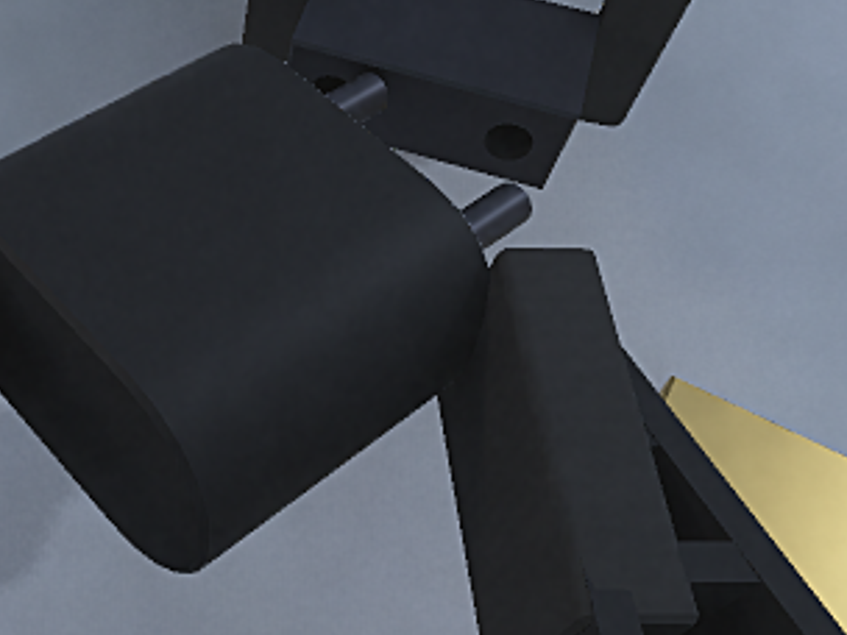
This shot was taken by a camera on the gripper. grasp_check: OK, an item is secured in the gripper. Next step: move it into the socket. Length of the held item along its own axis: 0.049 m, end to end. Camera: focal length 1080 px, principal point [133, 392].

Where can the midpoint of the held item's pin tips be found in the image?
[443, 143]
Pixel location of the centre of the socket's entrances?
[418, 118]
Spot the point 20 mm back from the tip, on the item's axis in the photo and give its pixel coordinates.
[298, 233]
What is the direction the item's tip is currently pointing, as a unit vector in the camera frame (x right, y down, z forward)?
[0.78, -0.50, 0.37]
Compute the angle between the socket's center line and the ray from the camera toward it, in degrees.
41°
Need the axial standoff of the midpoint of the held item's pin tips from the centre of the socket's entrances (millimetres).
6.0 mm
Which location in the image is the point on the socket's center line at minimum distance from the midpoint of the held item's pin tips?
[406, 156]
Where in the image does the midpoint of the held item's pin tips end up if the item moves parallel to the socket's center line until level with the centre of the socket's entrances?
[455, 104]
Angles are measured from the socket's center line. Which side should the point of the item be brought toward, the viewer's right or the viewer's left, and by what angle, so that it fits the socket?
The viewer's left, 31°
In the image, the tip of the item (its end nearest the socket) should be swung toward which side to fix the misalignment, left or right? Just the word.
left
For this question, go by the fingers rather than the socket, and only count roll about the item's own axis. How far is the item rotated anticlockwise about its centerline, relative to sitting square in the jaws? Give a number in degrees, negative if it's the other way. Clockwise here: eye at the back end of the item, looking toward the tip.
-2
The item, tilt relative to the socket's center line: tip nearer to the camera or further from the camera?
further
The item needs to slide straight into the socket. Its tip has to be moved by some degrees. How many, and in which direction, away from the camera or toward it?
3 degrees, toward the camera.
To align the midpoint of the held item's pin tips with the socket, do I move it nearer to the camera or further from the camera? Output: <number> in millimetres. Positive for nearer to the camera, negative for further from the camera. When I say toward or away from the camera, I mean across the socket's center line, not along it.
-2.8
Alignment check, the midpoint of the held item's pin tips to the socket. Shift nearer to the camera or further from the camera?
further
